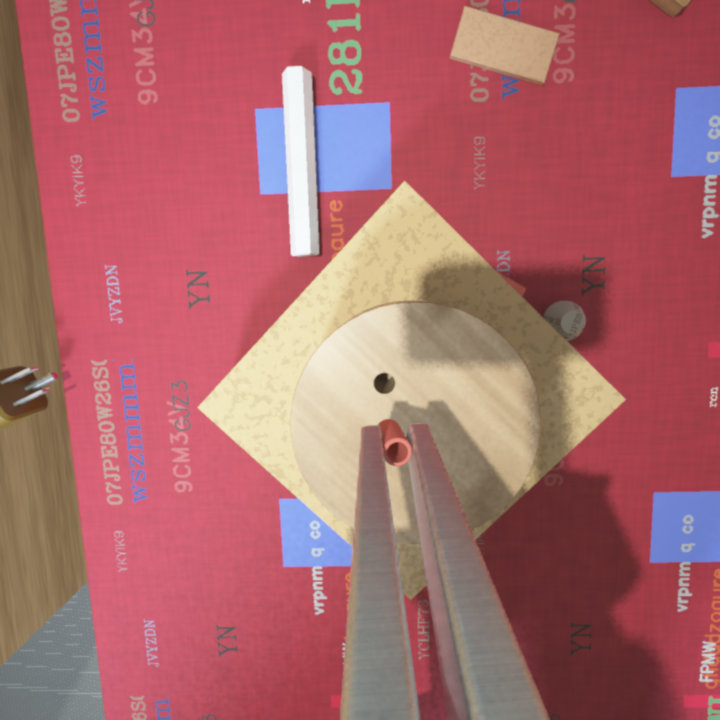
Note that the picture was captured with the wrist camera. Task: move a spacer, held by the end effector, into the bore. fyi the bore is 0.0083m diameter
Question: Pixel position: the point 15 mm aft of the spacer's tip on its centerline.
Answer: [395, 447]
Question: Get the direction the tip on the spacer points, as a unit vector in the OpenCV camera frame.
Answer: [-0.08, -0.15, 0.99]
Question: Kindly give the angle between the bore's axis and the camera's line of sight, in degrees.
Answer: 11°
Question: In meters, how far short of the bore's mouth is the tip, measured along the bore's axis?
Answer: Can't tell exactly when looking along the axis: about 0.0160 to 0.0340 m. A look from the side would help.
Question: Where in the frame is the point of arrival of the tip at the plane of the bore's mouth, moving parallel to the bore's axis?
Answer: [386, 408]
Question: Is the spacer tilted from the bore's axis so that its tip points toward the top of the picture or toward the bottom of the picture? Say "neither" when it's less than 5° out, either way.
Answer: neither
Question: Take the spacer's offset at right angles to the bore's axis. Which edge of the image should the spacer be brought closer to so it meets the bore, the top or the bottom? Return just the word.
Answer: top
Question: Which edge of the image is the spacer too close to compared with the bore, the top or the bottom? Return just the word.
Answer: bottom
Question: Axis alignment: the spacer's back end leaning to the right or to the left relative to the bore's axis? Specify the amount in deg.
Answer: Right, 6°
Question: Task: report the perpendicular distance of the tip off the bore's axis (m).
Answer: 0.0096 m
